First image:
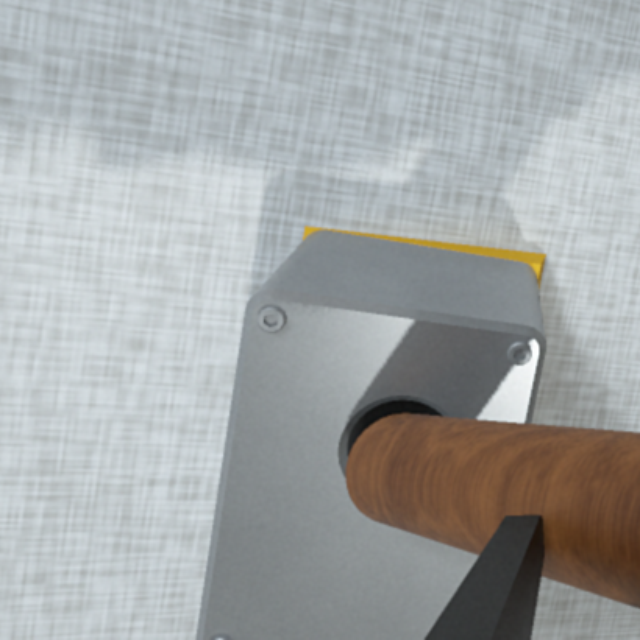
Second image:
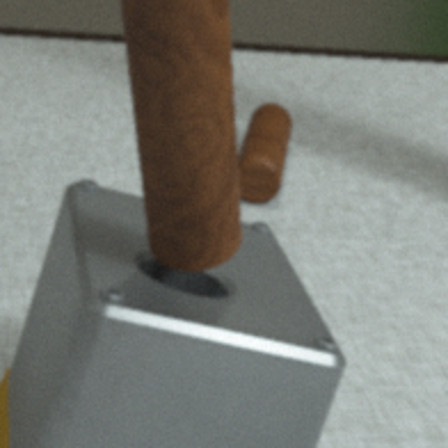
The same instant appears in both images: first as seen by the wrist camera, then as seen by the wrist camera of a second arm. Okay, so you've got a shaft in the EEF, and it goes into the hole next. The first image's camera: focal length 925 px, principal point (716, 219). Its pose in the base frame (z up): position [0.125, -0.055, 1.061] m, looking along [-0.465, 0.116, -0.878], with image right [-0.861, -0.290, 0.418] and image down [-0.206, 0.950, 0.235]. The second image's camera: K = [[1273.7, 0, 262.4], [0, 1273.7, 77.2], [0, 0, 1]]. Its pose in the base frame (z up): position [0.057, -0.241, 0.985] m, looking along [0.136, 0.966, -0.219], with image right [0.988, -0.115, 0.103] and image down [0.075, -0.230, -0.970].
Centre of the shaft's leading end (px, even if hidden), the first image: (396, 467)
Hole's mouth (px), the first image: (401, 451)
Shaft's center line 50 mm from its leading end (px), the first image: (515, 491)
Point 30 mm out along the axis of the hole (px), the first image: (383, 525)
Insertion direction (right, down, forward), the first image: [-0.22, -0.20, 0.95]
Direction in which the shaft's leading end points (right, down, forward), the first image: [-0.64, 0.13, 0.76]
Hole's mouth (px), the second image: (185, 273)
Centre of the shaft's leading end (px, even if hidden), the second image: (195, 243)
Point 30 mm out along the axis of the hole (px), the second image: (225, 152)
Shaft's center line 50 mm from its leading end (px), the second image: (180, 68)
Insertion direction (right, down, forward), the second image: [-0.31, 0.94, 0.17]
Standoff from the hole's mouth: 8 mm
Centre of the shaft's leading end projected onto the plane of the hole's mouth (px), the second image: (185, 274)
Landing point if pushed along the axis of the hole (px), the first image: (400, 451)

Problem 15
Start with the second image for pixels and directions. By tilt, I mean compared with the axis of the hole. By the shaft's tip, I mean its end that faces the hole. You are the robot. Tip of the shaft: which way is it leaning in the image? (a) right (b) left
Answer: a

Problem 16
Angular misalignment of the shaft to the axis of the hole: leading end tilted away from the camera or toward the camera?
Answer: Away

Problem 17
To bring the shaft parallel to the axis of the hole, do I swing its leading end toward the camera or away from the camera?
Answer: Toward
